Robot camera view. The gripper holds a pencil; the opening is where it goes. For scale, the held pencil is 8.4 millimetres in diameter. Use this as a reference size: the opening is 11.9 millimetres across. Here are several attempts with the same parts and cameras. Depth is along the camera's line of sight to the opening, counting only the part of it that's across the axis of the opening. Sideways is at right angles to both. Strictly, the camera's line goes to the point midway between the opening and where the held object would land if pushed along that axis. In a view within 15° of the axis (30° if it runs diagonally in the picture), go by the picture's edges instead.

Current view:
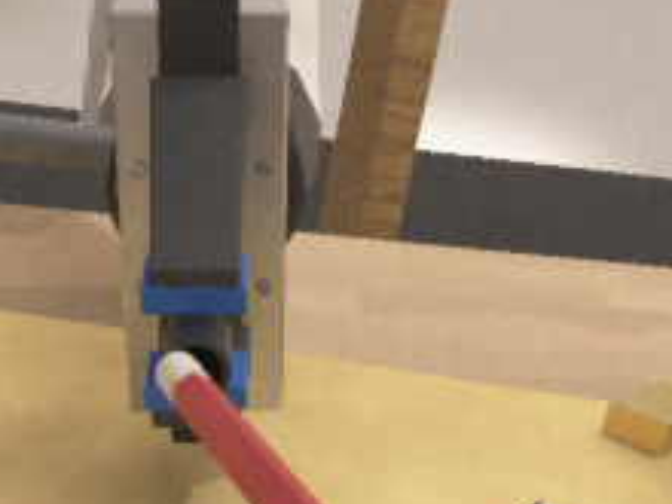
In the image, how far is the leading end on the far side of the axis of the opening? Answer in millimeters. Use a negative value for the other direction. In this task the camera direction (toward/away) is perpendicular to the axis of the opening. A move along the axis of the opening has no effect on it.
-5.0

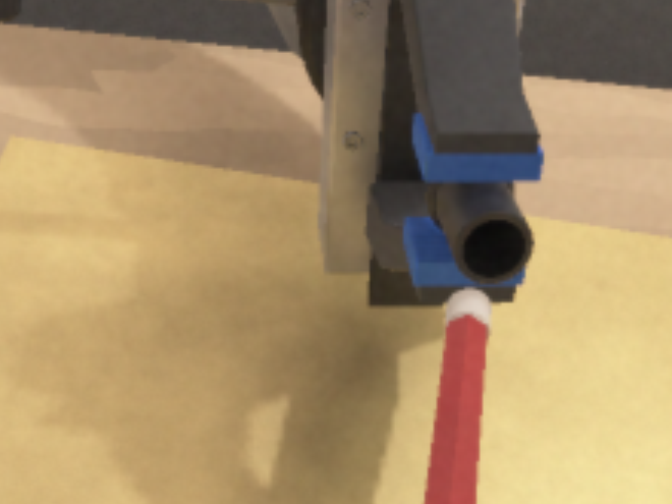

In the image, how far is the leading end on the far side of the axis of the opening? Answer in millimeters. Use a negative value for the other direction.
7.9
